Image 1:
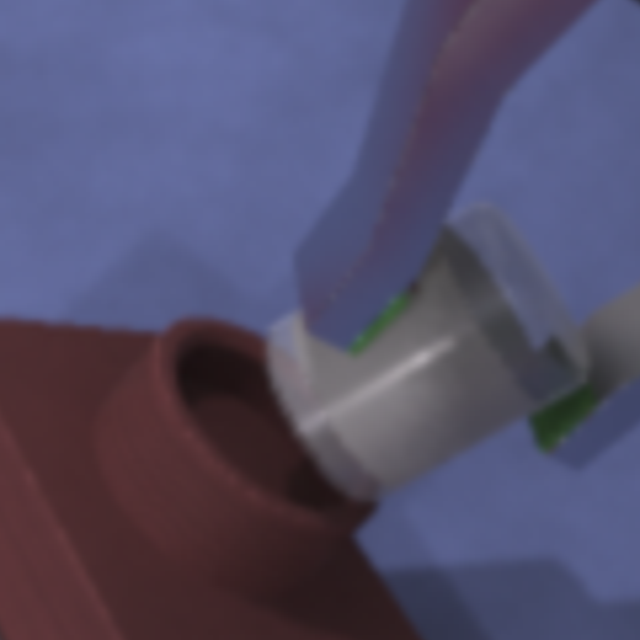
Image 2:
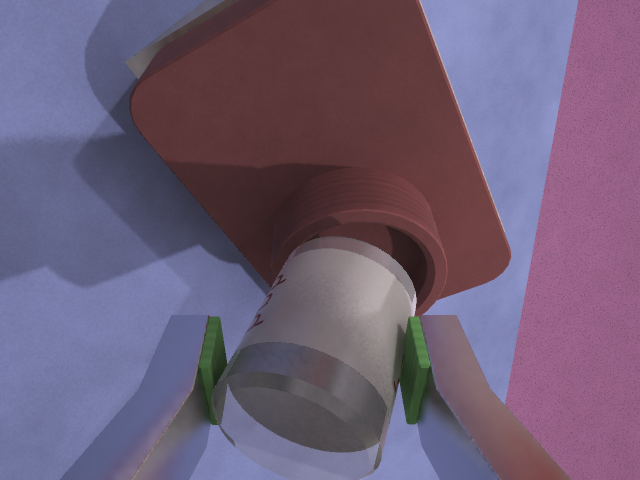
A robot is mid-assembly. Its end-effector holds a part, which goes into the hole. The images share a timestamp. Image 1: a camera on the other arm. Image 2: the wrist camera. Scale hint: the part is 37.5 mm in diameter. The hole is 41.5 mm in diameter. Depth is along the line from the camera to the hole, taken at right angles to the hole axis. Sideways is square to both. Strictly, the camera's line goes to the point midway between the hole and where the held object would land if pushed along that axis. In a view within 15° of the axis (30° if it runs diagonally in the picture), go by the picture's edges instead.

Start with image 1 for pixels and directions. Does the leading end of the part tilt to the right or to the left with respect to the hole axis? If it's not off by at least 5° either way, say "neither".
Left
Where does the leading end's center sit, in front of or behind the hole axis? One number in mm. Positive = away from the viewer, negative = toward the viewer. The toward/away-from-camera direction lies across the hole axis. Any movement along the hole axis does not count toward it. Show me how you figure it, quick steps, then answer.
Image 1: leading end at (318, 417), hole at (273, 418)
Image 2: leading end at (349, 287), hole at (358, 281)
Let g be the gap along the axis, d the offset away from image 1's camera, and s the offset to the right in image 1
s ≈ 6.1 mm
In image 1 it looks 5.7 mm out along the axis: 0.88 g + 0.47 d - 0.01 s = 5.7
In image 2 it looks -2.6 mm across the axis (right is positive): -0.65 d - 0.76 s = -2.6
Solving: g = 8.2 mm, d = -3.1 mm
Answer: -3.1
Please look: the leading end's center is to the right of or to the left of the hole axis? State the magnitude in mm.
6.1 mm right
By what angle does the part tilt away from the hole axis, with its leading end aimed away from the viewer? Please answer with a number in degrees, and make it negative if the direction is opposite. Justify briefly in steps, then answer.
If it were straight, the part would be seen about 63° from end-on
It's seen about 73° from end-on
Its tail end leans 73 - 63 = 10° away from the viewer, so its leading end points toward the viewer
Answer: -10
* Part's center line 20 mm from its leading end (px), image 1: (409, 364)
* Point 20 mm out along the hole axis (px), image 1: (338, 346)
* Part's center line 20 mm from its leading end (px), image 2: (328, 340)
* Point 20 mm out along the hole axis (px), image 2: (363, 334)
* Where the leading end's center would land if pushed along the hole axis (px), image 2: (347, 267)
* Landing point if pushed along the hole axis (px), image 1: (291, 446)
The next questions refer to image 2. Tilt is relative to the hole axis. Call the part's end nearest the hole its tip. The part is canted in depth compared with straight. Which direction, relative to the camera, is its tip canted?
Away from the camera
